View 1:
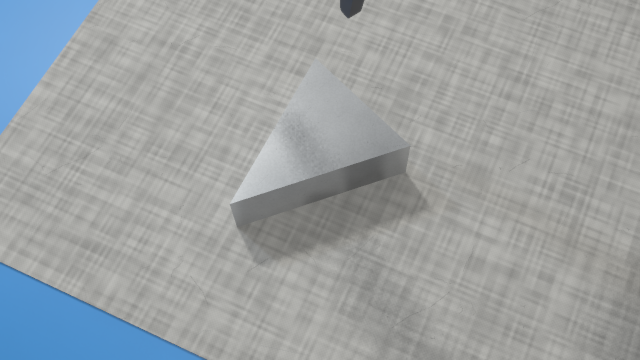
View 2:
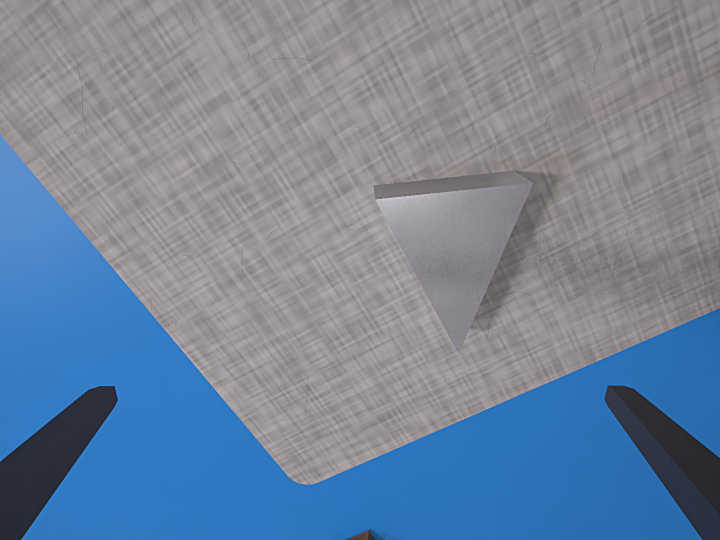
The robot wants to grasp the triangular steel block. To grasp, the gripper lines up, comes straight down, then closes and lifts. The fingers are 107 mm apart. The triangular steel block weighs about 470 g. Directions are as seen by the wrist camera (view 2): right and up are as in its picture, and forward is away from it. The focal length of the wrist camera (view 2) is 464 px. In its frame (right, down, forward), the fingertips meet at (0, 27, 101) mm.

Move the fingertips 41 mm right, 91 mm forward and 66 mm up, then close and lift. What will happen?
It slips out of the fingers as they lift.
